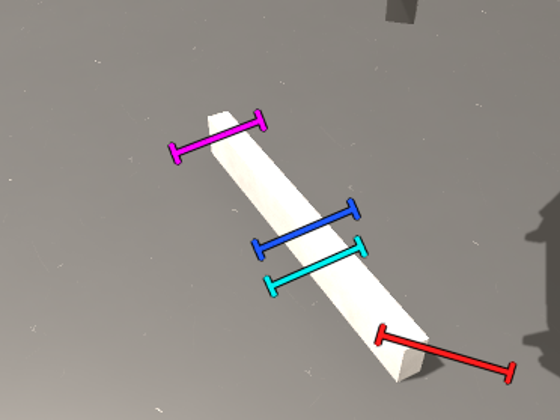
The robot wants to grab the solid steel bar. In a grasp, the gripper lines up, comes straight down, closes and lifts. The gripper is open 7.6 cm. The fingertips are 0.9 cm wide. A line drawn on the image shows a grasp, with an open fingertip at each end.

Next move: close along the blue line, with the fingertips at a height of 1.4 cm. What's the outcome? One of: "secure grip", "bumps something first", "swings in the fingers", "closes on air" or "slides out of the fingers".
secure grip
